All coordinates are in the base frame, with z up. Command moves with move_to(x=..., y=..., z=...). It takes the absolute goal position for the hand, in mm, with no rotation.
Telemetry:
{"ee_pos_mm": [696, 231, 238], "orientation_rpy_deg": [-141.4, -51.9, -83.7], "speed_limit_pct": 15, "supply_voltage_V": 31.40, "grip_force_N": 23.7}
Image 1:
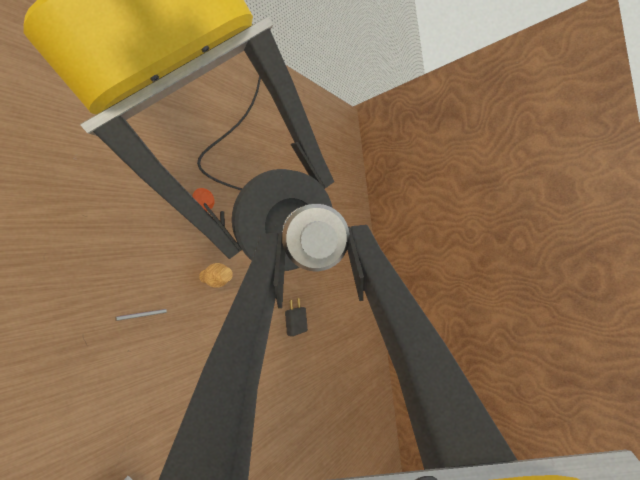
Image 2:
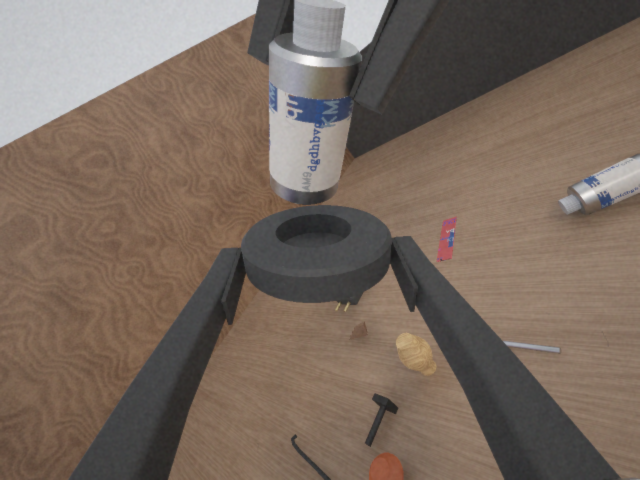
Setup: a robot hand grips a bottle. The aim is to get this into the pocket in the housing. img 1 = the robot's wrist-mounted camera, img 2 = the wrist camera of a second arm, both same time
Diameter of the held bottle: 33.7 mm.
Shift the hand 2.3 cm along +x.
move_to(x=719, y=231, z=238)
